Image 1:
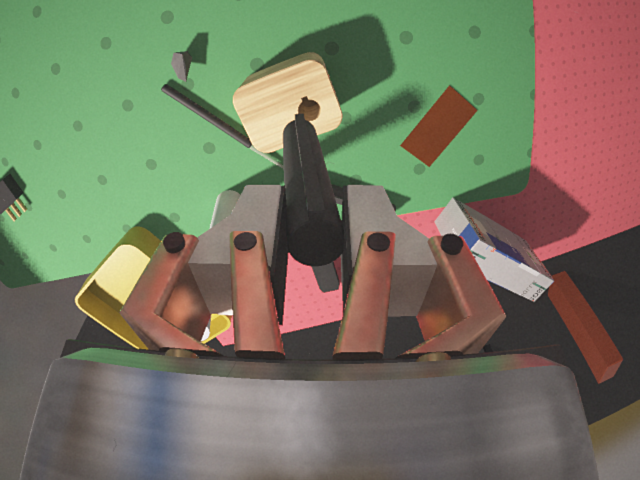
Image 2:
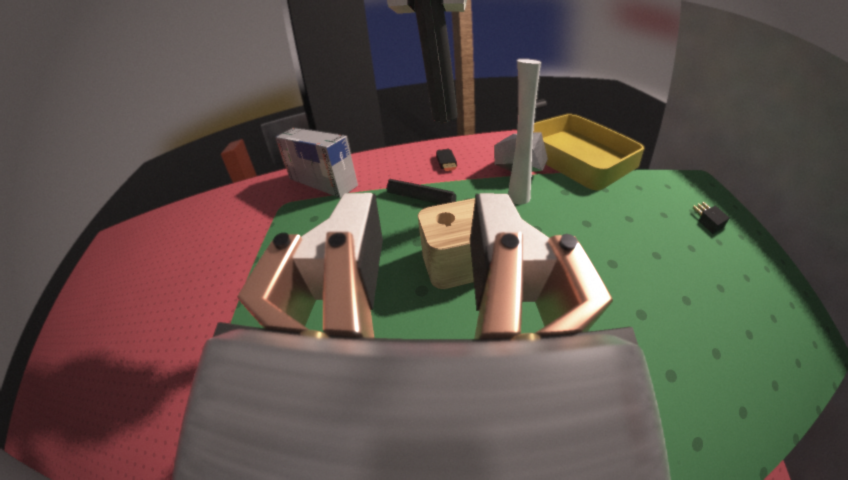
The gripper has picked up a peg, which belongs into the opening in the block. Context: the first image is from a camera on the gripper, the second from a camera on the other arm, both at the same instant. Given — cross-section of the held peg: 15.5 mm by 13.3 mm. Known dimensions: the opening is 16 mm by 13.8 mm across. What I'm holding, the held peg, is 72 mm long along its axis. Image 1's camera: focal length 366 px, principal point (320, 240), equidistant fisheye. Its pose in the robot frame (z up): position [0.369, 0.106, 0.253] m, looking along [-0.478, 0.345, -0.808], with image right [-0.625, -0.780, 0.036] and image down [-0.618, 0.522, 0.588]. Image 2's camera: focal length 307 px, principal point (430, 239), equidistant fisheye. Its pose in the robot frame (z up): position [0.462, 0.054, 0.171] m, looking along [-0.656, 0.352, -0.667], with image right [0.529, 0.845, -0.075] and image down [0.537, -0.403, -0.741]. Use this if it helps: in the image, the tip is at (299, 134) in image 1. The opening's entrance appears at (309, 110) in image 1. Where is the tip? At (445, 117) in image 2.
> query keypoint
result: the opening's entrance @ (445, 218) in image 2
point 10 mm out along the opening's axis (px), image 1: (309, 115)
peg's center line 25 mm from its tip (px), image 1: (303, 160)
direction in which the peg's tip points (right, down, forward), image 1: [-0.10, -0.59, 0.80]
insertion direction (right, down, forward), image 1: [-0.04, -0.59, 0.81]
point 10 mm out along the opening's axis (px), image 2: (444, 206)
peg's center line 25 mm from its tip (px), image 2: (438, 71)
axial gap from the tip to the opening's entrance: 76.6 mm
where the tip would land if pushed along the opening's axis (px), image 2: (450, 229)
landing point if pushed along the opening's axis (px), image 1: (301, 91)

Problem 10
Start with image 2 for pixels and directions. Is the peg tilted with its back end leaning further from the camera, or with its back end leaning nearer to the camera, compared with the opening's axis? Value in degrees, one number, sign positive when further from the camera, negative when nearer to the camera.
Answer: 1

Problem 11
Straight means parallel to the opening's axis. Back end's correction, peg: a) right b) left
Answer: a

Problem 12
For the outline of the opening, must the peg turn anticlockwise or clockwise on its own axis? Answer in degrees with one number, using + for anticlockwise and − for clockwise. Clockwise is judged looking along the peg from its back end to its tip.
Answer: 20

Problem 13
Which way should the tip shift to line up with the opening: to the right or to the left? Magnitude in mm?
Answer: 3.2 mm left

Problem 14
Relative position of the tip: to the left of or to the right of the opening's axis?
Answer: right

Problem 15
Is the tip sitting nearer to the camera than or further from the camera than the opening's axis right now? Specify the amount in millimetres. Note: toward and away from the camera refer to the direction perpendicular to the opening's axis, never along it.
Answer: 12.1 mm nearer

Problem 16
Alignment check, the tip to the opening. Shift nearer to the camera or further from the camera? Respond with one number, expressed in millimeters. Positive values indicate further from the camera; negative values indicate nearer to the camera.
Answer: 12.1

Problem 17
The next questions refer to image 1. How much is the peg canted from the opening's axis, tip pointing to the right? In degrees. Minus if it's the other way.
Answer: -4

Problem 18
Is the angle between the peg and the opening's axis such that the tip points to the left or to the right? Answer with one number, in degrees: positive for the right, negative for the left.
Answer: -4
